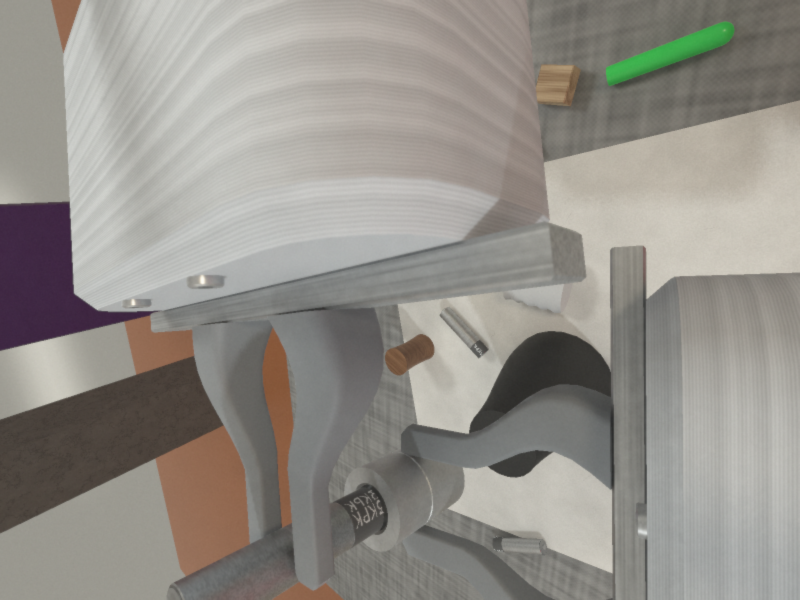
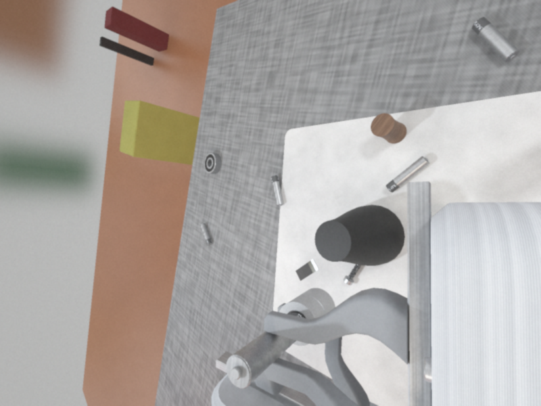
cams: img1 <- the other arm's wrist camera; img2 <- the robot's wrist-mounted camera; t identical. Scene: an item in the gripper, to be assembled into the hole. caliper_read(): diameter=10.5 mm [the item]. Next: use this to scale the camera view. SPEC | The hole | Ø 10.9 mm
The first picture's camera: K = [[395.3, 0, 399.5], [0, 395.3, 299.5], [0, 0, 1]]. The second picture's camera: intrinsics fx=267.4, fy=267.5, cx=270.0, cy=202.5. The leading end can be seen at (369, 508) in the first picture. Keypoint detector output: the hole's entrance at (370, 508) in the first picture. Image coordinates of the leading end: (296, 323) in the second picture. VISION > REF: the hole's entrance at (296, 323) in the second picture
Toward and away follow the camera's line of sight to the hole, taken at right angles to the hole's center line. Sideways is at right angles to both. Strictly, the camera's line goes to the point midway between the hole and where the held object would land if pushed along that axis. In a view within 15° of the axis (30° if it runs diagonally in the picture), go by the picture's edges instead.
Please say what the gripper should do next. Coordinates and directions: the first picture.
It's lined up and straight, so slide it straight in.
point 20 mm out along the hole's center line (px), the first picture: (301, 547)
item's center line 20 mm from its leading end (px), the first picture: (300, 548)
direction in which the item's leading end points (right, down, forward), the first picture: [0.67, -0.02, 0.74]
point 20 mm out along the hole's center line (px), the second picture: (274, 341)
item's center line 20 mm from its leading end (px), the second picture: (274, 341)
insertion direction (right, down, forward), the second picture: [0.52, 0.03, 0.85]
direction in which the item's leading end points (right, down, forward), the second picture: [0.52, 0.03, 0.85]
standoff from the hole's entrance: 0.0 cm
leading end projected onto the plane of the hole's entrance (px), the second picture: (296, 323)
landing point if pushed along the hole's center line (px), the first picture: (370, 508)
